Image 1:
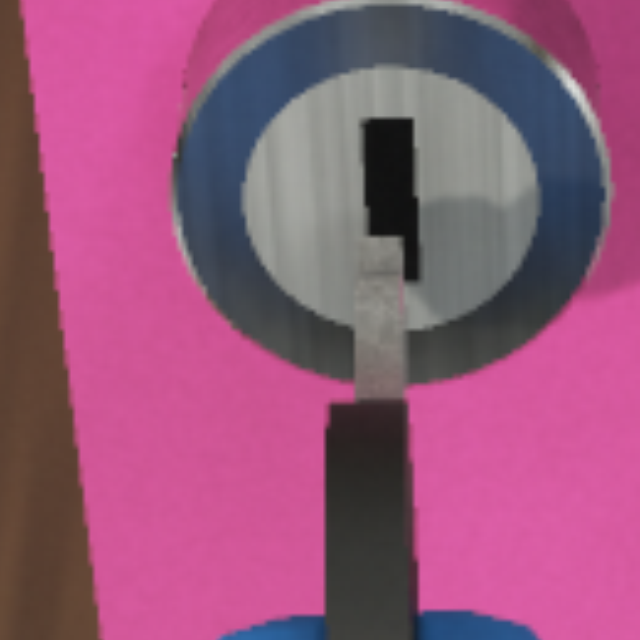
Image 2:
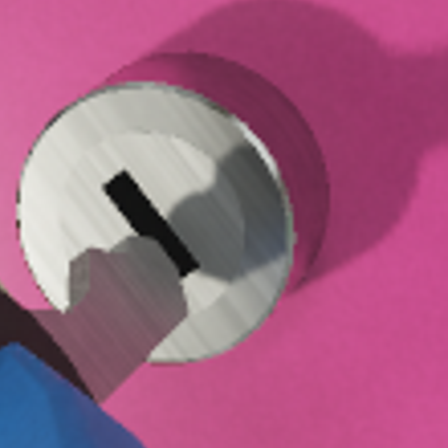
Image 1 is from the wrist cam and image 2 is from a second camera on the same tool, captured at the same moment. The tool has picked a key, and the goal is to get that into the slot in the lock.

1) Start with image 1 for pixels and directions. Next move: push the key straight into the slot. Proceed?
No. Move the key 2.3 mm closer to the camera. Then slide it straight in.
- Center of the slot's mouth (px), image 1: [391, 202]
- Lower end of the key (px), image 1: [382, 260]
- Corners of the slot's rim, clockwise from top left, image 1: [360, 119], [413, 116], [421, 283], [370, 285]
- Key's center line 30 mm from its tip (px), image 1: [378, 606]
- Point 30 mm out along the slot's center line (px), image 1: [389, 535]
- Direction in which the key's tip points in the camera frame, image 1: [-0.02, -0.53, 0.85]
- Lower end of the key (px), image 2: [156, 261]
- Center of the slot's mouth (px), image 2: [150, 226]
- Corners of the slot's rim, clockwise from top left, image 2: [100, 186], [125, 167], [201, 265], [175, 284]
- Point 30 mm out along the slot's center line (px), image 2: [2, 357]
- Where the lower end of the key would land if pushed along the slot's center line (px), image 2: [163, 254]
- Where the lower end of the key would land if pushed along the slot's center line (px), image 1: [382, 243]
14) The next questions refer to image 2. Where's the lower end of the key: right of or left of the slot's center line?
Right
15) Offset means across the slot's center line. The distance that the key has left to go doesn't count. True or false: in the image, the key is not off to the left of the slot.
True
